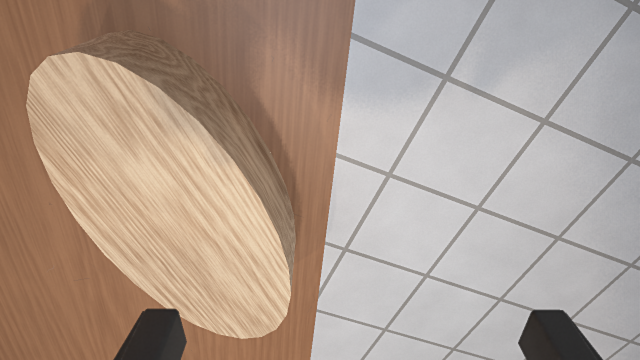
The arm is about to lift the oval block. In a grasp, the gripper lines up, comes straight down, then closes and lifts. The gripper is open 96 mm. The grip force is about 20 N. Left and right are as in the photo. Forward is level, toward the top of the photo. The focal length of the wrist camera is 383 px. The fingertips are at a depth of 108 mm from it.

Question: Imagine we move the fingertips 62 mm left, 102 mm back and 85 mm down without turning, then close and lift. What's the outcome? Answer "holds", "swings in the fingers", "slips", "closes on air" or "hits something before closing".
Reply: closes on air
